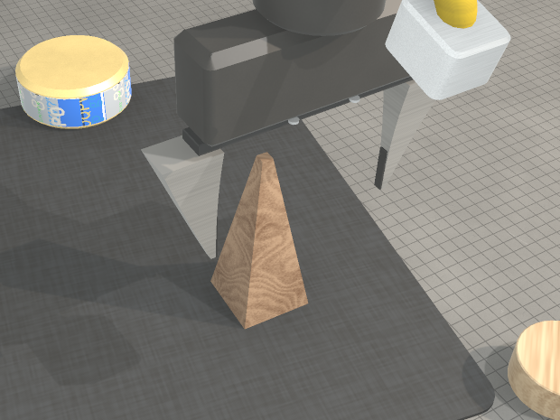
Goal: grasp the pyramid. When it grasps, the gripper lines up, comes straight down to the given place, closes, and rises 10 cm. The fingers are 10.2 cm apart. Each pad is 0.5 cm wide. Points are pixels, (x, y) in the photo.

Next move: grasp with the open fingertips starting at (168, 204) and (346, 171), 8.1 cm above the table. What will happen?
It's held firmly, and lifts cleanly.
